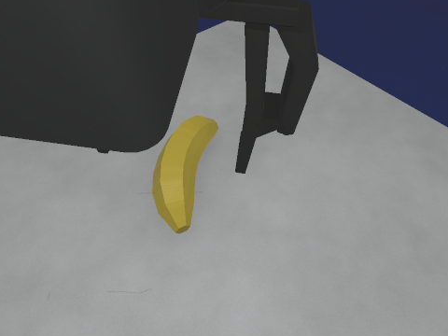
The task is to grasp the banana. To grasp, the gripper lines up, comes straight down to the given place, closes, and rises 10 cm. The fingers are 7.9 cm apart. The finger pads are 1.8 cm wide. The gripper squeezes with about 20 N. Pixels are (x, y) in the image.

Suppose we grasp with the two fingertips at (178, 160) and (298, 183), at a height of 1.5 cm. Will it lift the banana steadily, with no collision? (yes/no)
no
